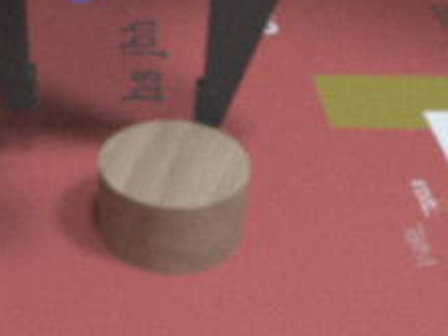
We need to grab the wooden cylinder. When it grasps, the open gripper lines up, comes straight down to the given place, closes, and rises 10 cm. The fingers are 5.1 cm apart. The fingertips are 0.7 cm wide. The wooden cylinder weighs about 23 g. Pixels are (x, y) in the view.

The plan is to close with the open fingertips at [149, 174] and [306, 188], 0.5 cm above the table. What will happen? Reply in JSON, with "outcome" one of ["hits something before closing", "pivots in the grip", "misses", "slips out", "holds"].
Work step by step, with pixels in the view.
Way in: a finger hits the wooden cylinder at [145, 128].
Answer: {"outcome": "hits something before closing"}
